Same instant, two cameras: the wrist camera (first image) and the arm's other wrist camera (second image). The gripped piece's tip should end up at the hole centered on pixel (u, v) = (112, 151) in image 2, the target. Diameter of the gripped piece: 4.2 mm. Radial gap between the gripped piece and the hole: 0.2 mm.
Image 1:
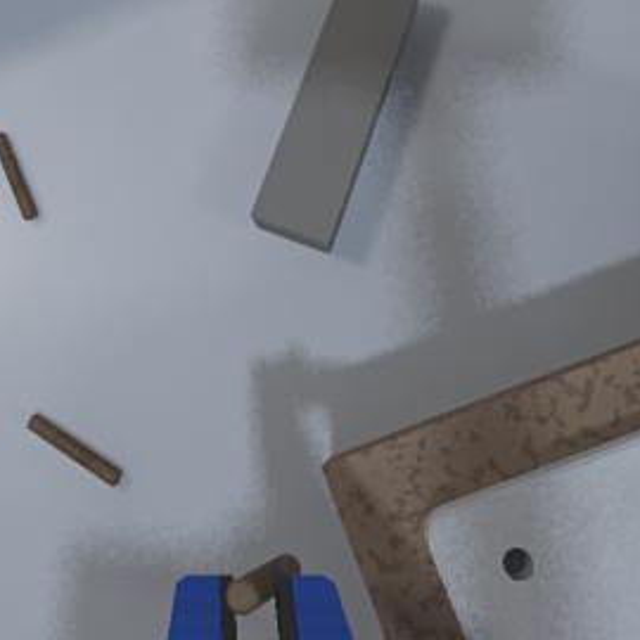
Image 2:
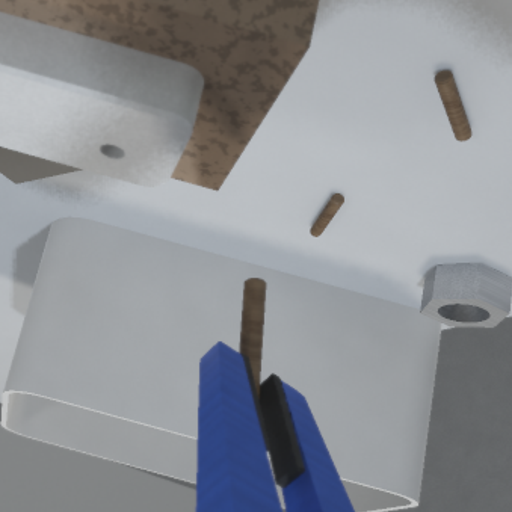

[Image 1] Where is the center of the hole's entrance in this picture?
(518, 564)

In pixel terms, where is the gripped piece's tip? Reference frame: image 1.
(288, 568)

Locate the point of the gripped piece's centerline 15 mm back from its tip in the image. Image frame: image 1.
(263, 583)

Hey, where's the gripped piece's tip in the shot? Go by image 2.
(255, 280)

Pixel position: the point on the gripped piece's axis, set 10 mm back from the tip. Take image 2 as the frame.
(252, 330)

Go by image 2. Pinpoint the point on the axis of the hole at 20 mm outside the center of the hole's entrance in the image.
(85, 250)

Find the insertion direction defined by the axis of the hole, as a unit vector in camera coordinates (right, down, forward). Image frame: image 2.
[0.26, -0.92, 0.29]

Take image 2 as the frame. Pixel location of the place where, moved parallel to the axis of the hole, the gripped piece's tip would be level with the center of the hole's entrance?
(266, 226)

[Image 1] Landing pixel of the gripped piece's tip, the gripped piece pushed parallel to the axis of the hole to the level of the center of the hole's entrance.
(293, 558)

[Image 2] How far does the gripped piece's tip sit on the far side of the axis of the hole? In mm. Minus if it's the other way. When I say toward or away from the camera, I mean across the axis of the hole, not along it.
16.4

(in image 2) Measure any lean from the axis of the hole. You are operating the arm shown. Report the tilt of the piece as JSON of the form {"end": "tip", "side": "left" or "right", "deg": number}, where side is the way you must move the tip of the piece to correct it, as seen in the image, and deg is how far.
{"end": "tip", "side": "right", "deg": 8}

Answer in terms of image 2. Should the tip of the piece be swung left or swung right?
It should be swung right.

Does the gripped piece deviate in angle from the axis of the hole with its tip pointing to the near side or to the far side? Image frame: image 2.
near side

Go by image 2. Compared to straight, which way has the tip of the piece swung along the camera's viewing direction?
Toward the camera

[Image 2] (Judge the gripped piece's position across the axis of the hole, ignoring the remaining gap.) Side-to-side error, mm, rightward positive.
31.3 mm

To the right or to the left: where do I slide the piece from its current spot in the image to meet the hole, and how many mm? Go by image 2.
To the left, 31.3 mm
